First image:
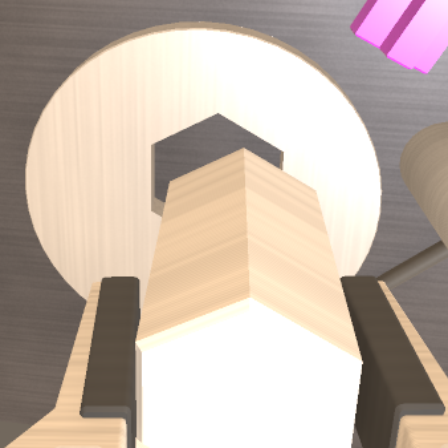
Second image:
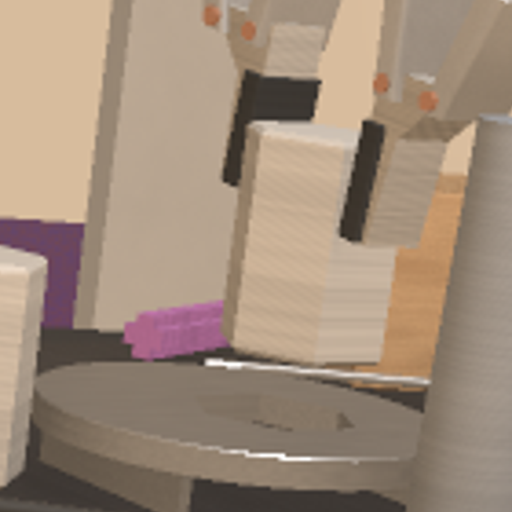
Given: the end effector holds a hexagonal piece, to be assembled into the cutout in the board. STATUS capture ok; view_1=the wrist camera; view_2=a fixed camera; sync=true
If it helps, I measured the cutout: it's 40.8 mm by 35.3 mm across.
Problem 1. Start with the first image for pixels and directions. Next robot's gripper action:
Move the hexagonal piece 6 mm left and 1 mm closer to the camera. Then slide it straight in.
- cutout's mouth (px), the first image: [215, 182]
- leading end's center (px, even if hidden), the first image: [240, 219]
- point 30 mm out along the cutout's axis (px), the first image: [211, 253]
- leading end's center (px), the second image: [298, 351]
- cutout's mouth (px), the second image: [273, 411]
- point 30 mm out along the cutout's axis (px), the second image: [290, 285]
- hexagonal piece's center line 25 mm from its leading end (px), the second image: [313, 245]
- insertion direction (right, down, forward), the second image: [-0.11, 0.97, 0.21]
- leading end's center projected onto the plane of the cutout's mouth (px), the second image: [289, 418]
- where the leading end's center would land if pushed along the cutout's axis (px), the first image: [239, 185]
